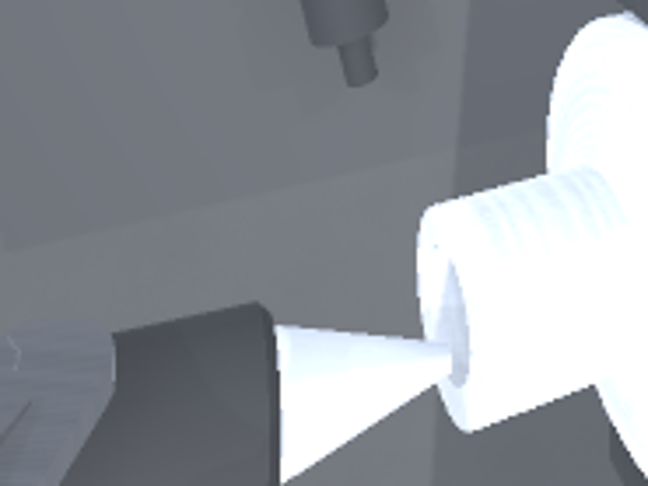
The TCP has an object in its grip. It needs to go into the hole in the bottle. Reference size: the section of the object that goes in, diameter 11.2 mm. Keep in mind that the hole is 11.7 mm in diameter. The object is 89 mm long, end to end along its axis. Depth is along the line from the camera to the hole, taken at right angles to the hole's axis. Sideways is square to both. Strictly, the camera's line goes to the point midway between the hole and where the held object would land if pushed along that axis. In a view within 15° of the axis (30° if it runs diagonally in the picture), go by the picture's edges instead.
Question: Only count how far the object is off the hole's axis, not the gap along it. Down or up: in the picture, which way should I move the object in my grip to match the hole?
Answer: up
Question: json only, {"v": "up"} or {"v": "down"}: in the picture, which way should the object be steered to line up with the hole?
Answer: {"v": "up"}
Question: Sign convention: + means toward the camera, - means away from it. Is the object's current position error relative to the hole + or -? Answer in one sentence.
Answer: The error is +.
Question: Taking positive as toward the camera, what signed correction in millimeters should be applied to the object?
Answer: -2 mm
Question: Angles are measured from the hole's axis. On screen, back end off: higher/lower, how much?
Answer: Higher, 4°
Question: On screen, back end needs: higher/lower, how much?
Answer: Lower, 4°
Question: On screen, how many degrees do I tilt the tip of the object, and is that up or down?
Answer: 4°, up
